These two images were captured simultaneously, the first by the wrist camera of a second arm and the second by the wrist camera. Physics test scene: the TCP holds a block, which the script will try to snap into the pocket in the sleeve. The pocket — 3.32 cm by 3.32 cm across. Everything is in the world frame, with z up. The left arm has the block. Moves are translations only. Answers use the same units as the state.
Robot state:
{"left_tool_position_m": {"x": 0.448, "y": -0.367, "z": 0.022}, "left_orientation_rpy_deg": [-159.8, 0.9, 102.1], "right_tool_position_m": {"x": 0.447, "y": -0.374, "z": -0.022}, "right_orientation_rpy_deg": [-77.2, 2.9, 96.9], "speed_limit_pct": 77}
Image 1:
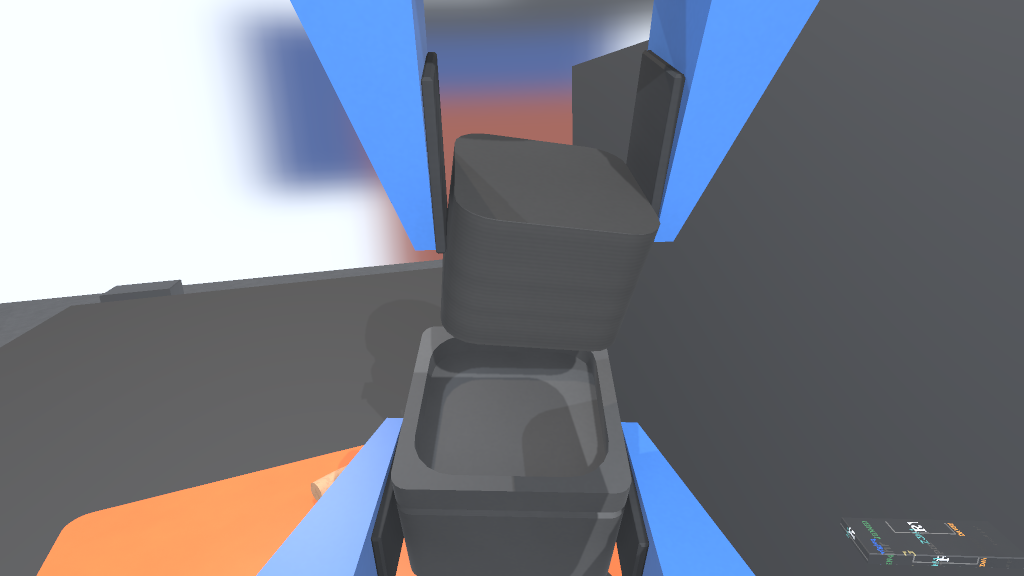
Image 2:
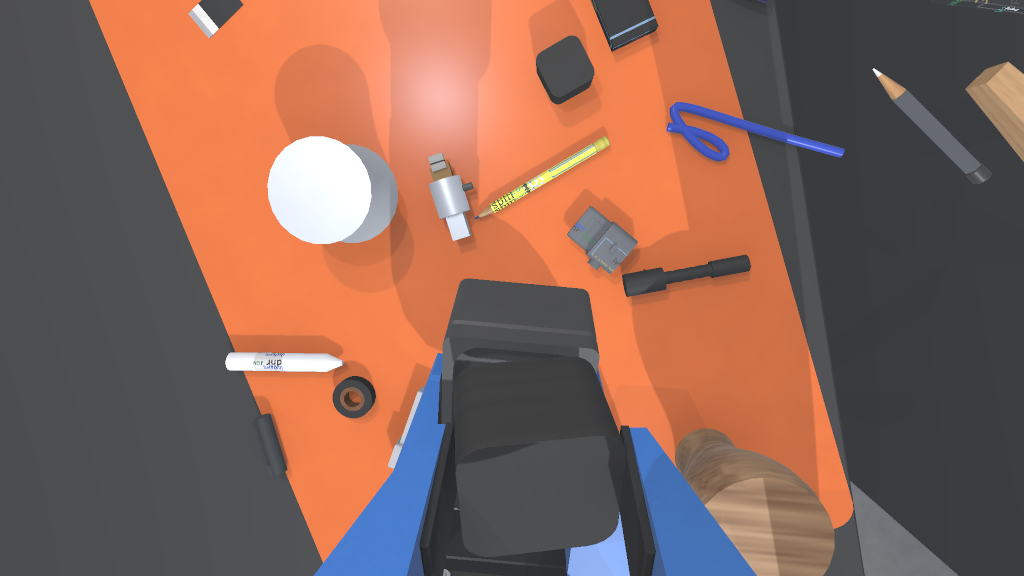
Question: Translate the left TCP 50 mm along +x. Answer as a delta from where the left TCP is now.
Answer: {"x": 0.050, "y": 0.000, "z": 0.000}
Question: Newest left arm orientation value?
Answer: [-159.8, 0.9, 102.1]
